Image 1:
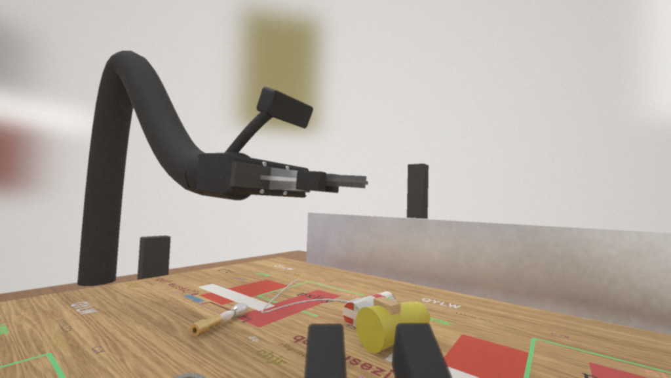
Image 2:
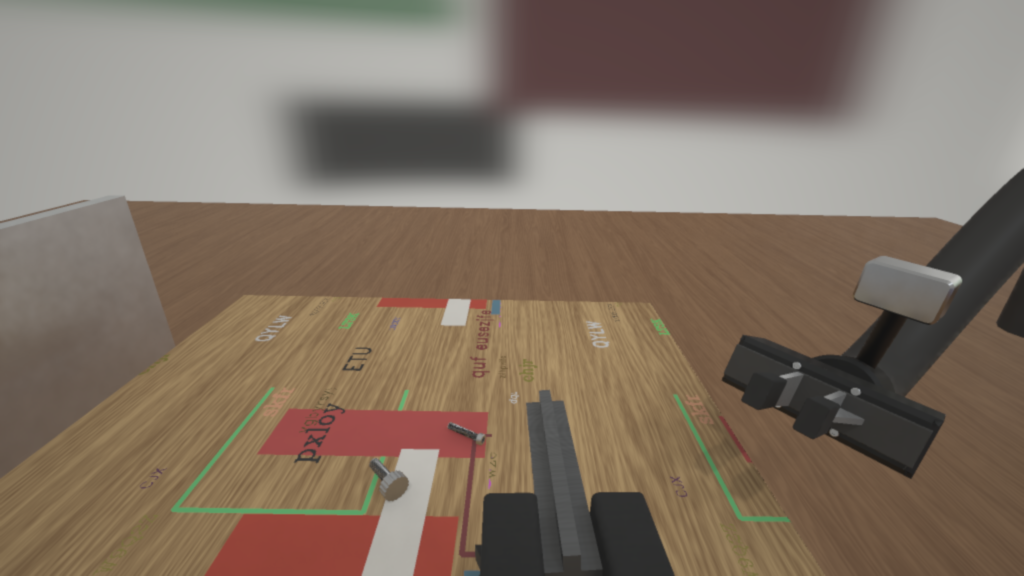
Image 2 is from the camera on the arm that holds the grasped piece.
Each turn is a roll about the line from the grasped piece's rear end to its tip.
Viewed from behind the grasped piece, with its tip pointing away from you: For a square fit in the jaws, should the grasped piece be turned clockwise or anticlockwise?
clockwise
